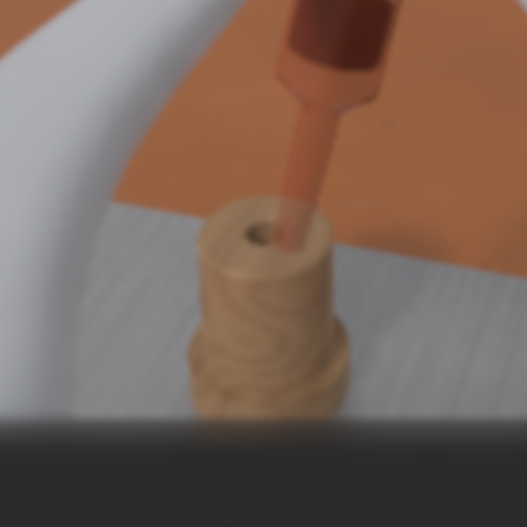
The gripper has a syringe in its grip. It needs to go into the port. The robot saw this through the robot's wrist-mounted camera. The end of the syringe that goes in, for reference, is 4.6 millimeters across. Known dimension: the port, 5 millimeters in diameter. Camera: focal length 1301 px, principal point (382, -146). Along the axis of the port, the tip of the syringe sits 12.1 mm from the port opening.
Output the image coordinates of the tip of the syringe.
(288, 243)
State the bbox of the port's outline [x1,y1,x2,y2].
[244, 221, 285, 245]
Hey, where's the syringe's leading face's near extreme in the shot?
(289, 252)
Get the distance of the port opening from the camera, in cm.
17.0 cm
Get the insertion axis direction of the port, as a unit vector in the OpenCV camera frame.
[0.00, 0.94, 0.34]
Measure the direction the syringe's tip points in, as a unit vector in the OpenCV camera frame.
[-0.23, 0.95, 0.22]
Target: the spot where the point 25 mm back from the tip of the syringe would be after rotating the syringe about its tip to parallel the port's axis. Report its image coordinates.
(282, 36)
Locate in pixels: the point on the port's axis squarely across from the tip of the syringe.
(261, 149)
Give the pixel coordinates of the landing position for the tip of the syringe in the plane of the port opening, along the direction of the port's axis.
(291, 335)
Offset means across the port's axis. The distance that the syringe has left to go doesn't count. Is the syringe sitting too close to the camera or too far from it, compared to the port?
Too close
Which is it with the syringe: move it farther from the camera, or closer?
Move it farther from the camera, 18.9 mm.
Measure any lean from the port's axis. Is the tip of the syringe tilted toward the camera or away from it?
toward
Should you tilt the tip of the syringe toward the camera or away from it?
away
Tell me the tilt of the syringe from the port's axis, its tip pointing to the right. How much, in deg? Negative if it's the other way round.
-14
